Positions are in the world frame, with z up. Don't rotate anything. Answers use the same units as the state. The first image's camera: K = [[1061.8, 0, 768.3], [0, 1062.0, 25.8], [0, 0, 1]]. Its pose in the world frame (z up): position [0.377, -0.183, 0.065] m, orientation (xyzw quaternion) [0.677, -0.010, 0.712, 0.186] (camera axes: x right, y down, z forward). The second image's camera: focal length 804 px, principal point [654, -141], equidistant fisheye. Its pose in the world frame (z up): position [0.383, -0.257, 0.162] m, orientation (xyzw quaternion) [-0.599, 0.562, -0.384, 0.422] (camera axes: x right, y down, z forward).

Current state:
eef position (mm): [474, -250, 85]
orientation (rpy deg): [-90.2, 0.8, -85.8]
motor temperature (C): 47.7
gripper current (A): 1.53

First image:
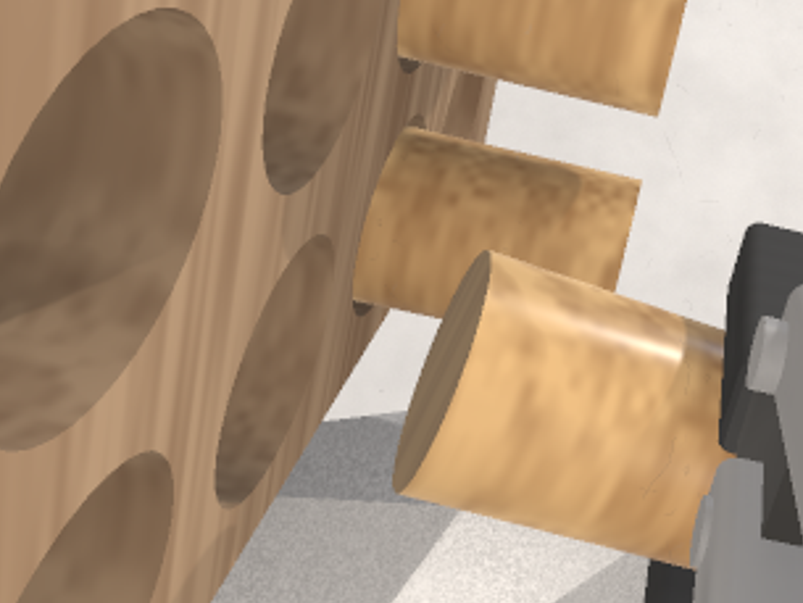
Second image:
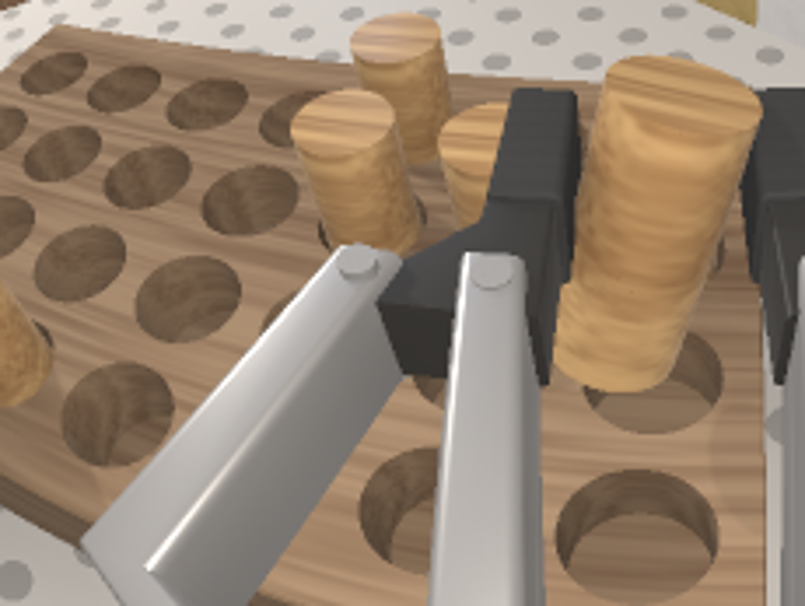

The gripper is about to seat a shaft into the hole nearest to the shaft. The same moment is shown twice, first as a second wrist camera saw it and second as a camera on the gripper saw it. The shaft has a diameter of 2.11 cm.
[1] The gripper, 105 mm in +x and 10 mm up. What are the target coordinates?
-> [579, -250, 95]
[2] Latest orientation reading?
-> [-90.2, 0.8, -85.8]
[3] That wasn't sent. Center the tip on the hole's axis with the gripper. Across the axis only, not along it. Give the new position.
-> [478, -256, 85]
